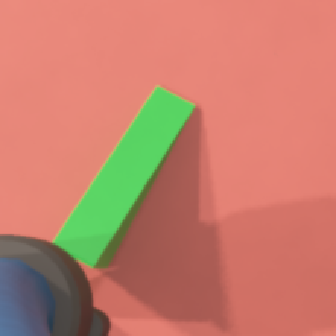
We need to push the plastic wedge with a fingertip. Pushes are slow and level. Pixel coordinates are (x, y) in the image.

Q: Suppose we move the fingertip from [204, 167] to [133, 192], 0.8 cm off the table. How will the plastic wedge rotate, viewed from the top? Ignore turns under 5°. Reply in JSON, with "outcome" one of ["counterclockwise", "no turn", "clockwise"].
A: {"outcome": "counterclockwise"}
